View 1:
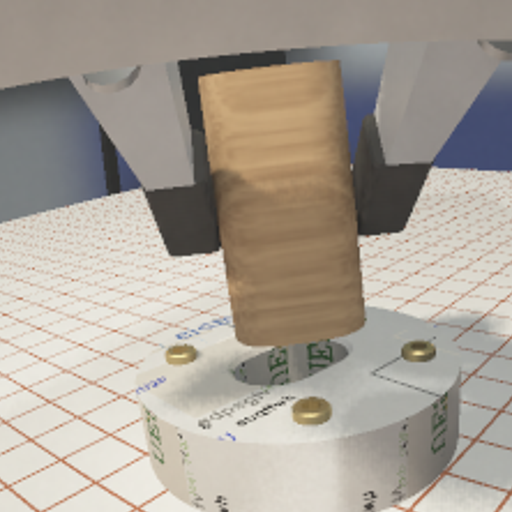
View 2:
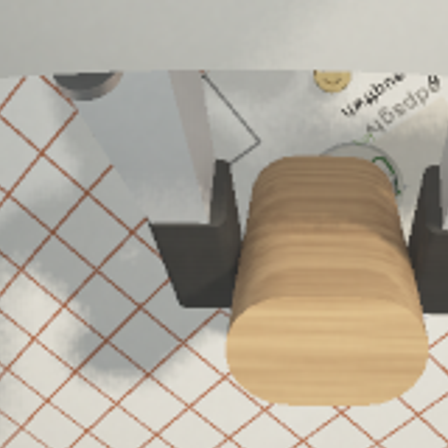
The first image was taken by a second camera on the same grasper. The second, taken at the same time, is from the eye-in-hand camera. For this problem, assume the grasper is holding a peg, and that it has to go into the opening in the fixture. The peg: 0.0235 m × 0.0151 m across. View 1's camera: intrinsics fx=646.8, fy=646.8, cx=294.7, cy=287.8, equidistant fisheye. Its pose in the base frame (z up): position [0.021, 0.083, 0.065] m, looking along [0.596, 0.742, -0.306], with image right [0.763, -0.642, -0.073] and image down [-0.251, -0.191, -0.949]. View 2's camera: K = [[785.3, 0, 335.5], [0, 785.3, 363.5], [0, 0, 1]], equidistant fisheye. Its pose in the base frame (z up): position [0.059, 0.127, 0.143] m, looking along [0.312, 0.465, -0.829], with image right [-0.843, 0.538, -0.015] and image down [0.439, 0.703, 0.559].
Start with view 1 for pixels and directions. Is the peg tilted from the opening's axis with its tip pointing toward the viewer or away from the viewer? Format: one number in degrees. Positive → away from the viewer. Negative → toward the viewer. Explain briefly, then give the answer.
If it were straight, the peg would be seen about 69° from end-on
It's seen about 69° from end-on
Its rear end leans 69 - 69 = 0°
=> 0
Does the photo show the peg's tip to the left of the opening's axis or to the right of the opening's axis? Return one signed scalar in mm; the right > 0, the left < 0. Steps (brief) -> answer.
Tip at [300, 327], opening at [291, 356]
Gap along the axis ≈ 7.1 mm
Pushed straight in, it lands at [303, 363]
Its miss has a component of 11.5 px to the right
Scale that way ≈ 5.41 px/mm
Offset = 11.5 / 5.41 = 2.1 mm
=> 2.1
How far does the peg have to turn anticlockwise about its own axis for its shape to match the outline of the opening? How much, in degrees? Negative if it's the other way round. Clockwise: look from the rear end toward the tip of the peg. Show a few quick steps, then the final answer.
Across its tip, its midline runs from [236, 336] to [364, 318]
Matched to the opening, that would run from [251, 349] to [344, 307]
So it's rolled about 38° clockwise
=> 38
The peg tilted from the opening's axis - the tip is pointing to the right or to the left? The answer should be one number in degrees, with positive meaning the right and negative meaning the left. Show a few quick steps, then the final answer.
Tip at [300, 327]
30 mm back along its center line: [280, 159]
If it were straight, that would be at [288, 159]
The difference has a component of 7.8 px to the left
At about 6.01 px/mm, that's 7.8 / 6.01 = 1.3 mm
Its rear end leans asin(1.3 / 30) = 2° that way, so its tip points to the right
=> 2
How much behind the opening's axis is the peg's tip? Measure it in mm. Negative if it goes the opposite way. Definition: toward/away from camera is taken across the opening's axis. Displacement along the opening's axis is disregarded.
-3.4
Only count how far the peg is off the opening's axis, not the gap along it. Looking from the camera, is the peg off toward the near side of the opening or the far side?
Near side
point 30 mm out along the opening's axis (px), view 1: [278, 198]
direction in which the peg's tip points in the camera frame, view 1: [0.12, 0.95, 0.29]
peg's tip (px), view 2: [322, 198]
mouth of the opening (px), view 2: [334, 202]
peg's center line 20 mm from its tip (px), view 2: [324, 253]
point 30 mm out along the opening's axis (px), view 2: [330, 283]
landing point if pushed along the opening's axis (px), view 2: [323, 183]
